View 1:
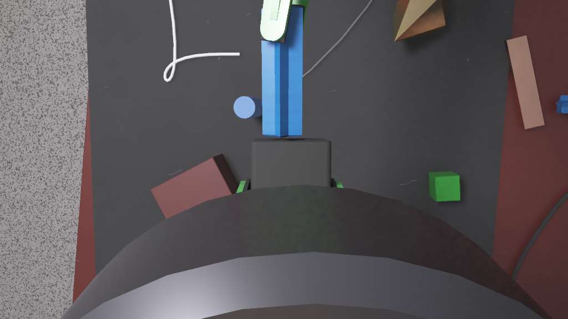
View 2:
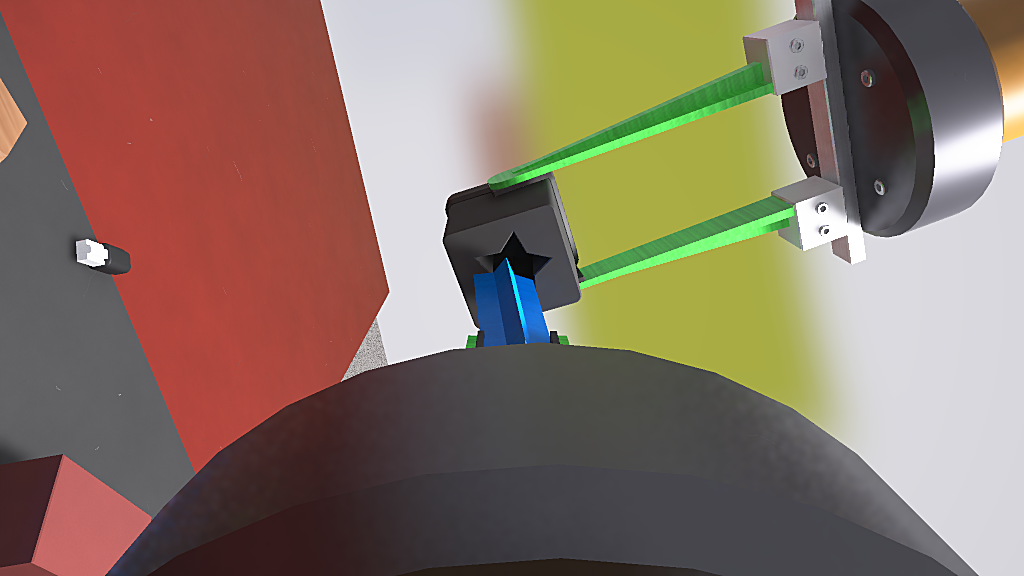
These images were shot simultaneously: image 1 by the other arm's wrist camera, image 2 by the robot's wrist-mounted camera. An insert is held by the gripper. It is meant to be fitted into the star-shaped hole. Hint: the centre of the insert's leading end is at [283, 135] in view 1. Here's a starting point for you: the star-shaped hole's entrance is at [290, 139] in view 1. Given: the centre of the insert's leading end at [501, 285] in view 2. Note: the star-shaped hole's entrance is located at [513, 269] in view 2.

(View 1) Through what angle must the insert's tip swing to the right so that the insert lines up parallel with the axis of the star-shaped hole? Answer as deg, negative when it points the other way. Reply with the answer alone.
0

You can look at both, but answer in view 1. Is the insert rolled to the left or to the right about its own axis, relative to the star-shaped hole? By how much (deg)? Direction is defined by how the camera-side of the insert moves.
Left, 8 degrees

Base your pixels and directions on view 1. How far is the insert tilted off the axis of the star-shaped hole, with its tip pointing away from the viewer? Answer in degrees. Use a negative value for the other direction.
5

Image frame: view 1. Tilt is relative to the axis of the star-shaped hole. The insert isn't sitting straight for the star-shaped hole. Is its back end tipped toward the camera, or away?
Toward

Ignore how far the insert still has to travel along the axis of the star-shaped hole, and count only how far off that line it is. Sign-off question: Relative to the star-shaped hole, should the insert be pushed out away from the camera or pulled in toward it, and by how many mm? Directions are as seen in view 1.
In toward the camera, 4.5 mm

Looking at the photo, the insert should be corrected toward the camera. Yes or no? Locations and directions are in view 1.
Yes

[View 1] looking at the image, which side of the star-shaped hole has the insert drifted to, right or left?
left
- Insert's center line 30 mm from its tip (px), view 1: [282, 66]
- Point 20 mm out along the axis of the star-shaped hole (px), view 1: [290, 92]
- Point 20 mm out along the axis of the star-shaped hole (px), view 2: [513, 298]
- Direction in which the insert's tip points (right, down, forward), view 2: [-0.09, -0.39, 0.92]
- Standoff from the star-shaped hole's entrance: 1.6 mm
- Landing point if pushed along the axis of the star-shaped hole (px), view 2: [501, 283]
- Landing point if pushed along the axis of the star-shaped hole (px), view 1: [283, 139]

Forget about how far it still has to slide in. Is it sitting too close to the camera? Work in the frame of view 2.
No
